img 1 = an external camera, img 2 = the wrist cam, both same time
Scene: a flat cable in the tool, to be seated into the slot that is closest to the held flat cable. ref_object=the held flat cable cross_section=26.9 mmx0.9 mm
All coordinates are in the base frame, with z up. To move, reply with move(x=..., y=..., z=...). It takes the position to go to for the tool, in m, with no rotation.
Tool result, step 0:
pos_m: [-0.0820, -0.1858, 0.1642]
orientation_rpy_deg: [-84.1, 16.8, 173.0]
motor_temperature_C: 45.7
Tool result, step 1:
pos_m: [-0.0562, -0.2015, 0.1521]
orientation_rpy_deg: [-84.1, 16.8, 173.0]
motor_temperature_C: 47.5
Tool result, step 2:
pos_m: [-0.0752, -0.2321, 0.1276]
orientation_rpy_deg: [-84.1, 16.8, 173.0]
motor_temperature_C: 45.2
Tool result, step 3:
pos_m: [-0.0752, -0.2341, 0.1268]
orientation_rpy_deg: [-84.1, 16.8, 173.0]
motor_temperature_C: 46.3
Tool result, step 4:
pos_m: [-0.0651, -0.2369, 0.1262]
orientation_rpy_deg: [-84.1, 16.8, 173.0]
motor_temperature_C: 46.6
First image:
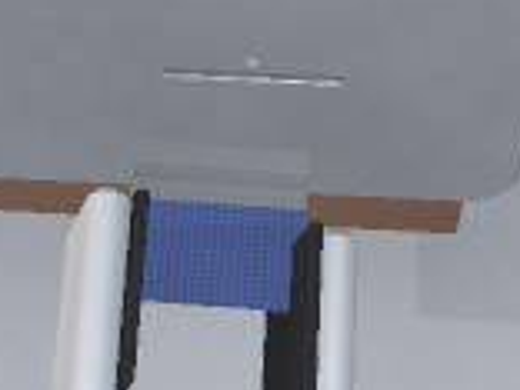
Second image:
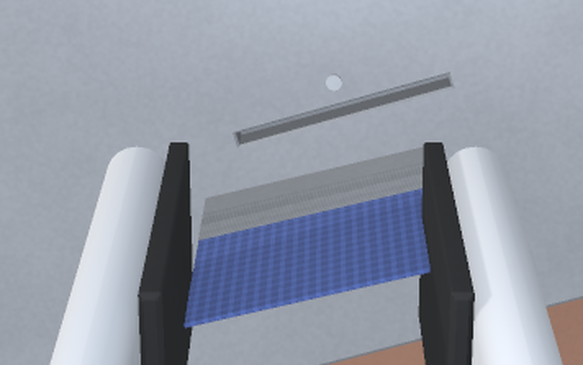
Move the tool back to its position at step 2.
move(x=-0.0752, y=-0.2321, z=0.1276)
